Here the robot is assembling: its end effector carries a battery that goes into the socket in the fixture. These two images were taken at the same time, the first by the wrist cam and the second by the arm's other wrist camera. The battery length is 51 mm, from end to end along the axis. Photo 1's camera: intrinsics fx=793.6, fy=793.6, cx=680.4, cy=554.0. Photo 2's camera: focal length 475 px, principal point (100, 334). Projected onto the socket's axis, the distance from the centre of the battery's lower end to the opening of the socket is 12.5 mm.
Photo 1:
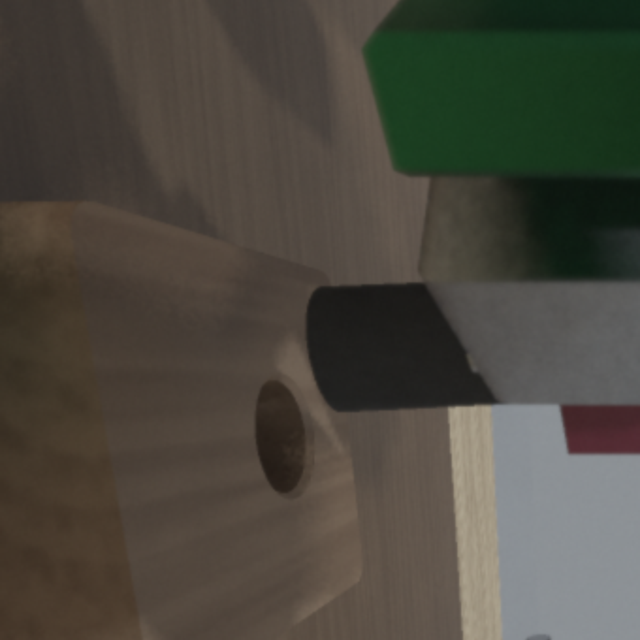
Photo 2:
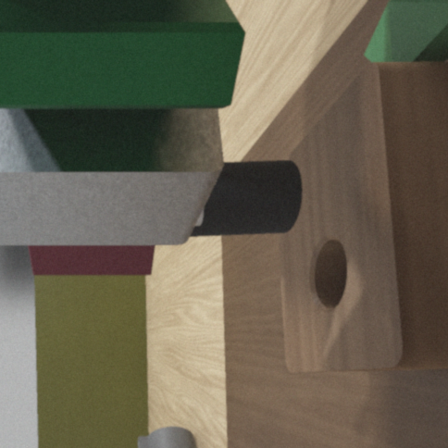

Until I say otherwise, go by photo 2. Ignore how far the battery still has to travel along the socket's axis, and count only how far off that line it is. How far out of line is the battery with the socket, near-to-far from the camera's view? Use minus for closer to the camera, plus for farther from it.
-6.4 mm

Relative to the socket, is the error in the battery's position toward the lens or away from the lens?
Toward the lens
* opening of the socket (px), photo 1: (287, 437)
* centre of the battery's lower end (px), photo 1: (329, 350)
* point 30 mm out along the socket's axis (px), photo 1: (507, 432)
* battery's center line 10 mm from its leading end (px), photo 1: (415, 346)
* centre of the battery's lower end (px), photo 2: (287, 197)
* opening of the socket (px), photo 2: (326, 274)
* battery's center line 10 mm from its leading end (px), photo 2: (238, 199)
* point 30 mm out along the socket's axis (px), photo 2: (193, 276)
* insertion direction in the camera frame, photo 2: [1.00, -0.02, 0.02]
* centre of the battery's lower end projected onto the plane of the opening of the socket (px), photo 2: (348, 196)
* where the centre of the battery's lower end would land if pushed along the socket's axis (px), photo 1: (221, 352)
